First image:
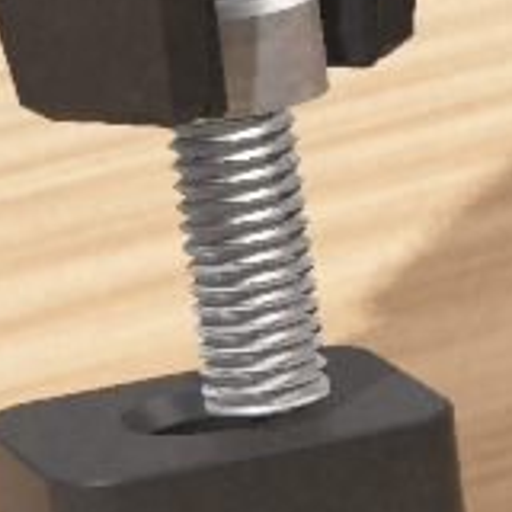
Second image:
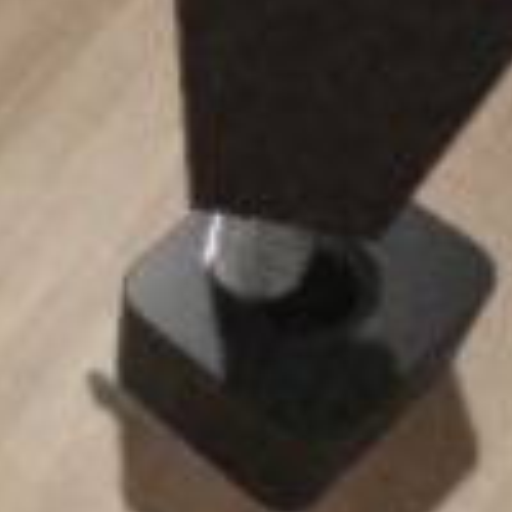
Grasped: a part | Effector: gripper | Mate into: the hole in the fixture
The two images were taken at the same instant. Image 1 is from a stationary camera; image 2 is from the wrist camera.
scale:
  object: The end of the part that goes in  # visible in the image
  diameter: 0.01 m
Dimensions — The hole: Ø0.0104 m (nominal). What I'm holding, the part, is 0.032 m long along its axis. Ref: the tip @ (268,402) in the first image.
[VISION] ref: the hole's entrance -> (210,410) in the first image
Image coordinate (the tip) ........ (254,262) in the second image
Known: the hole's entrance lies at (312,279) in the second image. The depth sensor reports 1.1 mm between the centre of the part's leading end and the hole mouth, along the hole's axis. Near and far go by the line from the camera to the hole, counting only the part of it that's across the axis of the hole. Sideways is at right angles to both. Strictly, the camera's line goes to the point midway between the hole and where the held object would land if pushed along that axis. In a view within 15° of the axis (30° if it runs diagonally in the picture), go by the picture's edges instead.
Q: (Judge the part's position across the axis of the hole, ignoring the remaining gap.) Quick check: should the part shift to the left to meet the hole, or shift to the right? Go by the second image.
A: It should shift to the right.
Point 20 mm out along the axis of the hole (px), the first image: (178,156)
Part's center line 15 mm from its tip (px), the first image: (242,211)
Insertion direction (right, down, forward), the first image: [0.10, 0.98, 0.17]
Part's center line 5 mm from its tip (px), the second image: (262,235)
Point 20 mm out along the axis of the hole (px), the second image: (352,163)
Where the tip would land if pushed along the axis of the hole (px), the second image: (253,267)
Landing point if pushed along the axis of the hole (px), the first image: (269,416)
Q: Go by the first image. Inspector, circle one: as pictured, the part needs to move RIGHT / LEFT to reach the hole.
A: Left
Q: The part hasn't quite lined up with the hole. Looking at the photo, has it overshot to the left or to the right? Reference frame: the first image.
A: It has overshot to the right.
